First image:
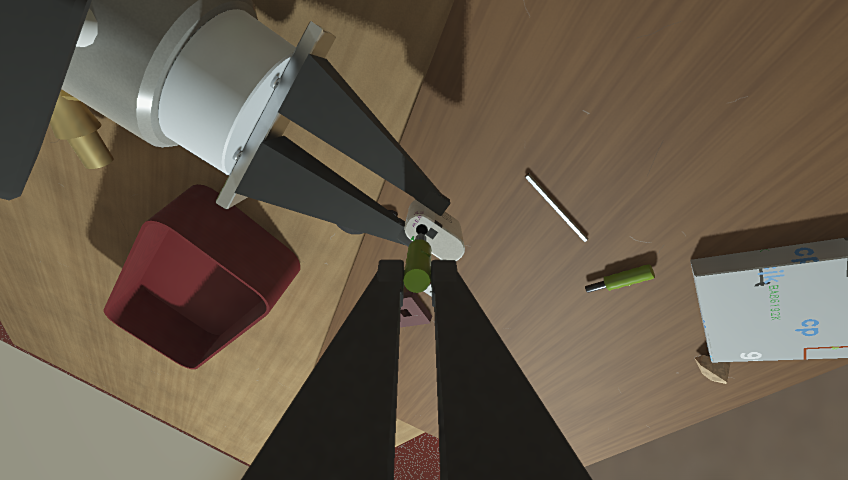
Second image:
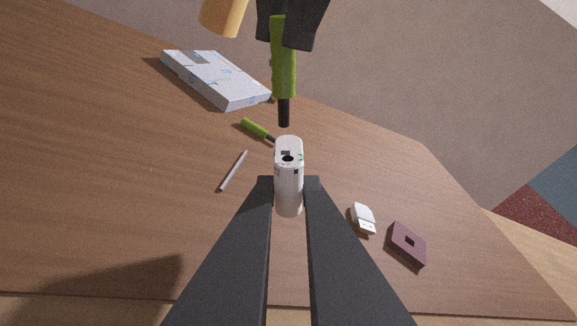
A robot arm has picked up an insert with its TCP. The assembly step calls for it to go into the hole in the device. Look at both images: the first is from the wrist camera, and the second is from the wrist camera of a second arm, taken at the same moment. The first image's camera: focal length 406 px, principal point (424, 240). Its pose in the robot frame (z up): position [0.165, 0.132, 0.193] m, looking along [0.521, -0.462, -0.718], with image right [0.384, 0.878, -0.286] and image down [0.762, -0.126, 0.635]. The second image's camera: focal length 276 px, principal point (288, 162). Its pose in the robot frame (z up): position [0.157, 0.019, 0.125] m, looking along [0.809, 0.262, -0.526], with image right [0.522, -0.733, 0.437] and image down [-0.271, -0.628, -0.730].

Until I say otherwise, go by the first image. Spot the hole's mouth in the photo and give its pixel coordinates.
(421, 229)

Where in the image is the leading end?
(420, 238)

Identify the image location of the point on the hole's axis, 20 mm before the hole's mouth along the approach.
(420, 246)

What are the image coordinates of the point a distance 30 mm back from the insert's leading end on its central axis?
(417, 270)

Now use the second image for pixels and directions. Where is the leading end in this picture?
(283, 125)

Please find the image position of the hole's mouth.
(287, 158)

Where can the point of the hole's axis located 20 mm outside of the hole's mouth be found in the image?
(287, 115)

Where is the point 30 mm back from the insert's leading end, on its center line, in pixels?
(282, 43)

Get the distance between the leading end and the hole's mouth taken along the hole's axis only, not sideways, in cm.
1.62 cm

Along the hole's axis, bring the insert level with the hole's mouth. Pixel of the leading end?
(284, 159)

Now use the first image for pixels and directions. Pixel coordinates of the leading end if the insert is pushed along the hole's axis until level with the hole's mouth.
(422, 225)

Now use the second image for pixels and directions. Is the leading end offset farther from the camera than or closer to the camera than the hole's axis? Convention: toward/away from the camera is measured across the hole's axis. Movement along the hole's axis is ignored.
closer

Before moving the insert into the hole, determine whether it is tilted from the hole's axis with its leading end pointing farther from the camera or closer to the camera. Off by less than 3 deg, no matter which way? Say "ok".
ok

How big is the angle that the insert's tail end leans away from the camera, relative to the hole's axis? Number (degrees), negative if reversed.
0

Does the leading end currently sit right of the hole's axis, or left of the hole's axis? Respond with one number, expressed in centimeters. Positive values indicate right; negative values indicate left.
-0.15

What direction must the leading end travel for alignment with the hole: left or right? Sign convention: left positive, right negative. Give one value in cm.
-0.15
